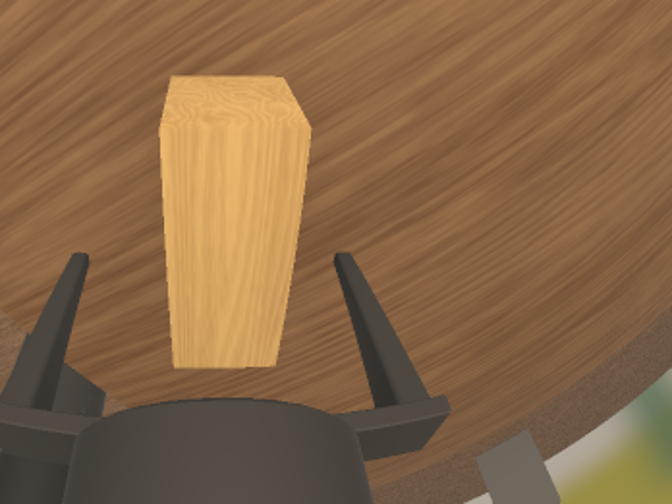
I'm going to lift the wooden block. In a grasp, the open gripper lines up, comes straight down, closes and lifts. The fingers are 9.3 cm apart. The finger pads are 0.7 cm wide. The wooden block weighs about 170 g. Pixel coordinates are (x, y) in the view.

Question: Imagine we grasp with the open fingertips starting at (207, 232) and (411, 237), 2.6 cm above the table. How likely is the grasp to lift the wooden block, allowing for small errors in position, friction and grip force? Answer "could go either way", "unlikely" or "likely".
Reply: unlikely
